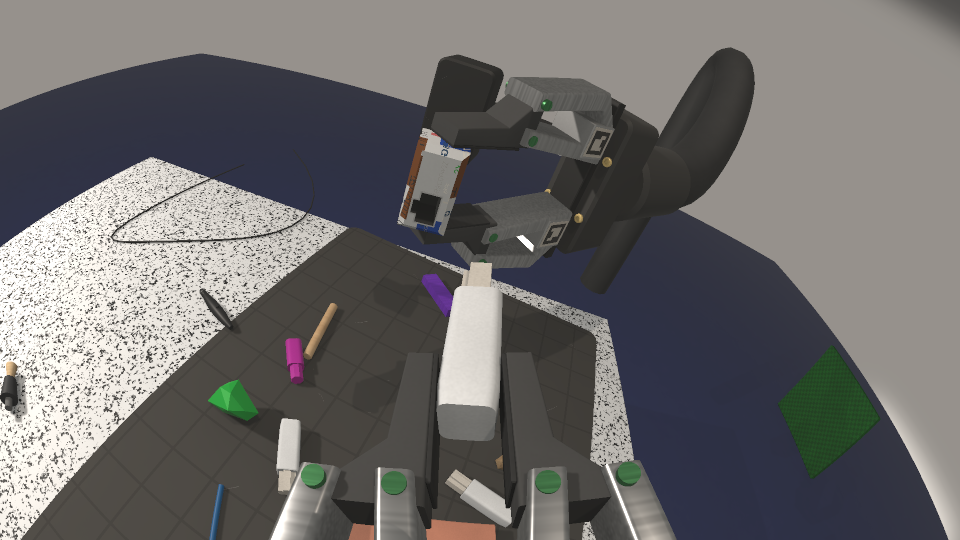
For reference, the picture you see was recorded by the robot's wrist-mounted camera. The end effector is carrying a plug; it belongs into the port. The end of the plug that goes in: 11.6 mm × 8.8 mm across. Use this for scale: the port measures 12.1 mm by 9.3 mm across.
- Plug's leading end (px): (481, 277)
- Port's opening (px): (427, 209)
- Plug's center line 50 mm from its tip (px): (468, 403)
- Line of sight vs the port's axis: 30°
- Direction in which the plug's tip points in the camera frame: [0.06, -0.55, 0.83]
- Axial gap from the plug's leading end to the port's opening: 23.0 mm
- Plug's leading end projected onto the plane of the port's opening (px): (479, 238)
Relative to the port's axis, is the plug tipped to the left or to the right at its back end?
Left
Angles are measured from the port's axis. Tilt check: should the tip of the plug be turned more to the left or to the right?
left
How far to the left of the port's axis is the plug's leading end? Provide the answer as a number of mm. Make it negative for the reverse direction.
-19.6
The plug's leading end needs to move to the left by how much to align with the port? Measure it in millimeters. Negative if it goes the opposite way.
+19.6
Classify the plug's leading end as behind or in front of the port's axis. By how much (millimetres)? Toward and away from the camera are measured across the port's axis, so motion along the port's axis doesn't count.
Behind, 10.6 mm
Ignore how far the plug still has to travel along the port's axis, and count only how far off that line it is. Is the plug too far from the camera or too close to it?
Too far from the camera, by 10.6 mm.
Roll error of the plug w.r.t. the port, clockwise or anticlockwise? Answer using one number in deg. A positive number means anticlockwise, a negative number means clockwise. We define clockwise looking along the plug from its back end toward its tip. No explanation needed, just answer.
+17
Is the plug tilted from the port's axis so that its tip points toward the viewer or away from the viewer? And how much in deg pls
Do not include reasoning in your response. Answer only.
Away, 4°
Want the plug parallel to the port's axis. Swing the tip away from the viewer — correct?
No
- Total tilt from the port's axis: 6°
